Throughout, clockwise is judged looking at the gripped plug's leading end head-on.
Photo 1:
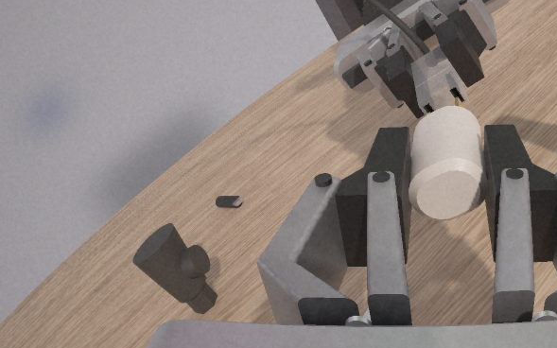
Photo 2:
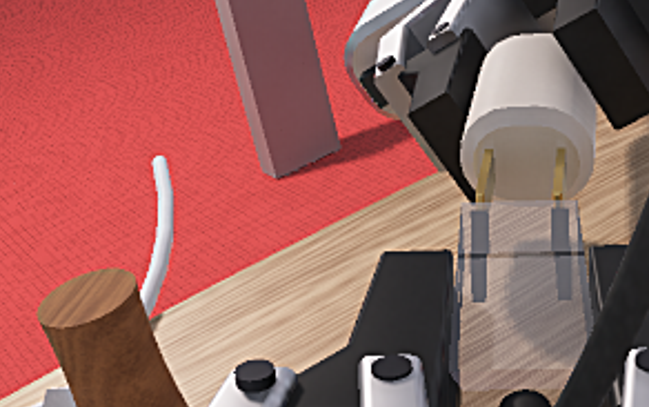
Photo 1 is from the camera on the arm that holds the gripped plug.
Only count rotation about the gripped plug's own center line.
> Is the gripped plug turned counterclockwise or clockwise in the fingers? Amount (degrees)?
29° clockwise
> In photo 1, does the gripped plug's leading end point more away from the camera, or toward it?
Away
